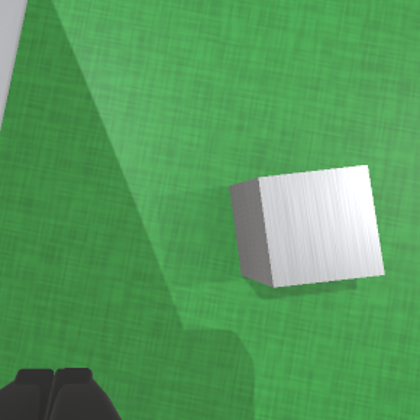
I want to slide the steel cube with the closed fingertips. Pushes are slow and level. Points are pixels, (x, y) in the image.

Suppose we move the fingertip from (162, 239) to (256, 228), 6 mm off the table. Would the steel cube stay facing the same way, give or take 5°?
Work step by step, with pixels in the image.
In the image, it goes mostly right.
The center of mass is at (298, 225). Projected to the push's height, it's at (284, 225).
The push's line passes through the center of mass.
Pushing right, through the center of mass, slides it with almost no turn.
Answer: Yes
